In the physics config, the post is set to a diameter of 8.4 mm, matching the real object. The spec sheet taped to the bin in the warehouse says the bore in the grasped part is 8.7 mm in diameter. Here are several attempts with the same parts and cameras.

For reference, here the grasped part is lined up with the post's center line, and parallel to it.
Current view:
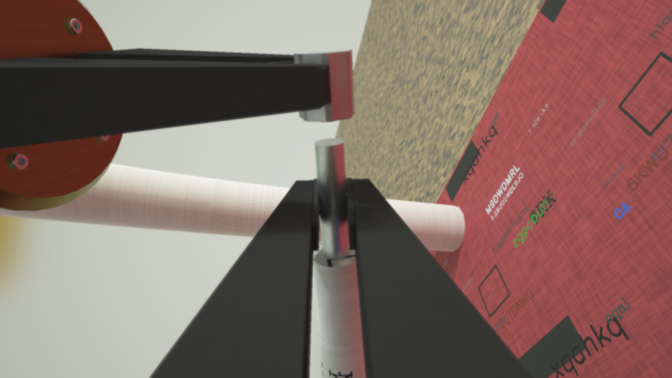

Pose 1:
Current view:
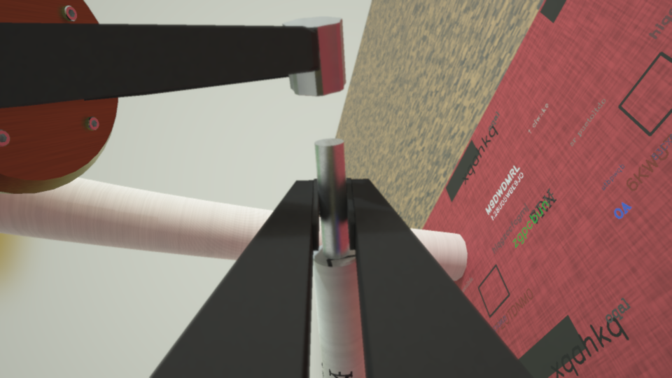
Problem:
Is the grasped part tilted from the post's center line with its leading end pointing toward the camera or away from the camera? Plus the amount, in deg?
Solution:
away, 10.1°
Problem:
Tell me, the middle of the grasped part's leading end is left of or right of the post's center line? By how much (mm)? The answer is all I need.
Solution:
left, 1.8 mm
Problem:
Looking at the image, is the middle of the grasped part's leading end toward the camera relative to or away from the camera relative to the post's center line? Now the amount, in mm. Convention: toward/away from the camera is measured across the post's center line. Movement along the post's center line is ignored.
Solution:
away, 2.4 mm

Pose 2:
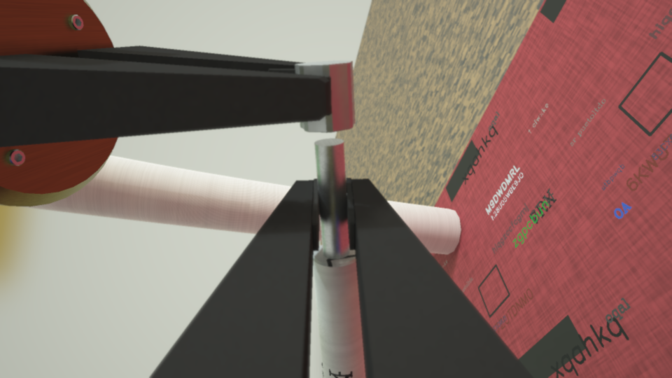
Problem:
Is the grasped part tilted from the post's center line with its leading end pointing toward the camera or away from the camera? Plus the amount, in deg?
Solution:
toward, 0.5°
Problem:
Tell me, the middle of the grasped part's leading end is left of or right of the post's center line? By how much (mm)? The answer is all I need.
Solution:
0.0 mm
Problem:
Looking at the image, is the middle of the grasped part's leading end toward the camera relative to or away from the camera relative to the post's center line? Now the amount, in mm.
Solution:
toward, 0.1 mm

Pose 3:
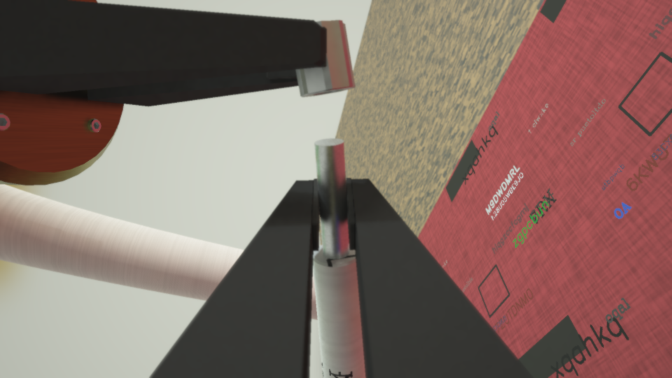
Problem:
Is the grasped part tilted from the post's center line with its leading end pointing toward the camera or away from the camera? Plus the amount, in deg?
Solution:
toward, 11.1°
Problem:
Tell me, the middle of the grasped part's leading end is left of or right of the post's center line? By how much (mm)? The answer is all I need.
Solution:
right, 0.7 mm
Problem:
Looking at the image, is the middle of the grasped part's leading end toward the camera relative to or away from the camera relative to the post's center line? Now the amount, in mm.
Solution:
away, 2.2 mm

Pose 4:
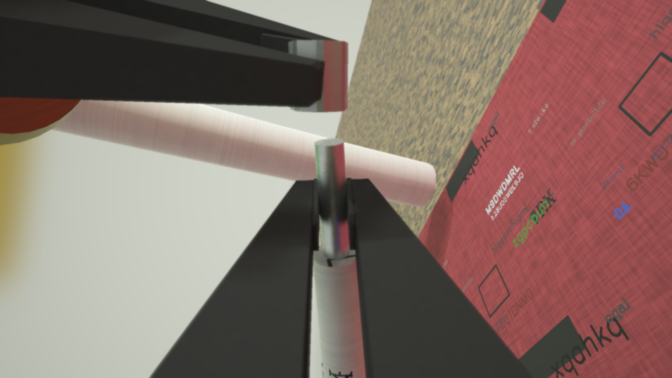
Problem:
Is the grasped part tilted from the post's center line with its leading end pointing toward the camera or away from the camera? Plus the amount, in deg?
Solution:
toward, 5.1°
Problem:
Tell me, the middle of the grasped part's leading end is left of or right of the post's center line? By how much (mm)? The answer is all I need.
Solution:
left, 2.1 mm
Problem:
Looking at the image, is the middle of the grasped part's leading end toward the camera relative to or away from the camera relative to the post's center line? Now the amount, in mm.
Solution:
toward, 3.0 mm

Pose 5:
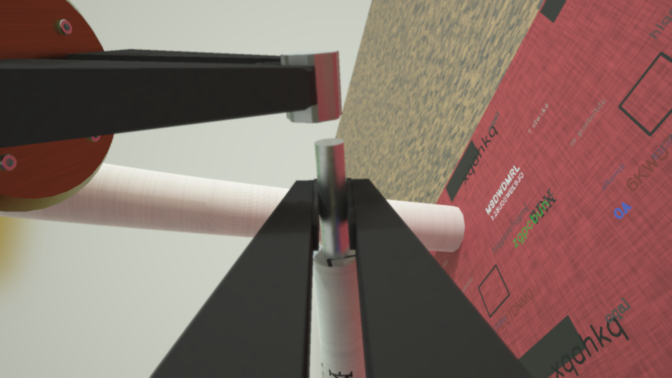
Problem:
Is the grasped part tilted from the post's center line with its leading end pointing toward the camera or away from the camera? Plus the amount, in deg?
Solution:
0.0°
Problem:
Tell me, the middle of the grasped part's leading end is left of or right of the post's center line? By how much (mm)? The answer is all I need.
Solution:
left, 3.5 mm

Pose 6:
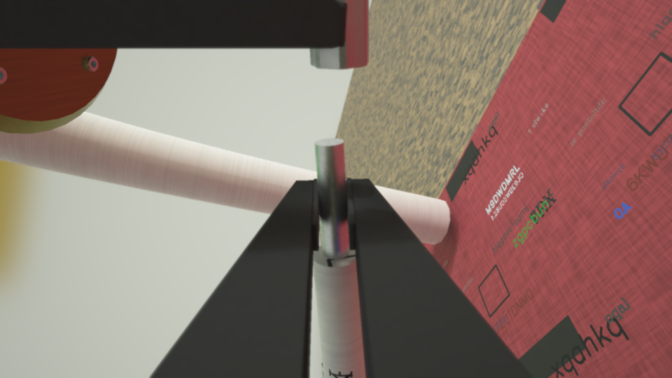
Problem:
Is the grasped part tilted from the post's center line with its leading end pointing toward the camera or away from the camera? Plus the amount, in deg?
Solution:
away, 4.5°
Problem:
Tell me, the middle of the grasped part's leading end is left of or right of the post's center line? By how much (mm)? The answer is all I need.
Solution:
right, 4.2 mm
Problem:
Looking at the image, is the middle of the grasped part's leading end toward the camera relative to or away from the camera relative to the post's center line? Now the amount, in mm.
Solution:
toward, 0.7 mm

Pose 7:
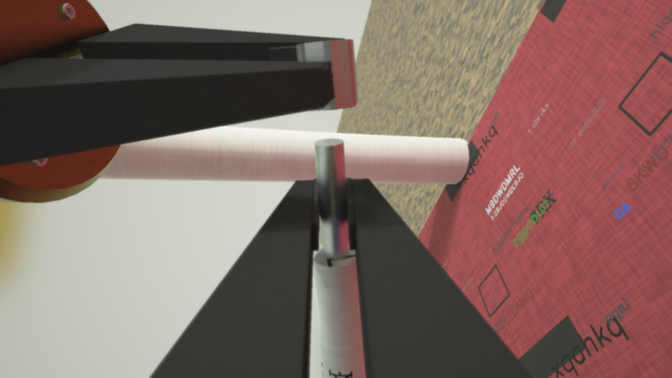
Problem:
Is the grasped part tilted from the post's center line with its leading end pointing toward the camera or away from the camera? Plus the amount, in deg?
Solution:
toward, 3.8°
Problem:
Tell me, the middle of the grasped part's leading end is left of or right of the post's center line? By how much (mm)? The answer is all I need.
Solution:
right, 1.2 mm
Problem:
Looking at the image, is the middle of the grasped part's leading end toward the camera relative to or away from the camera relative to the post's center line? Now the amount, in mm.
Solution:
away, 1.5 mm
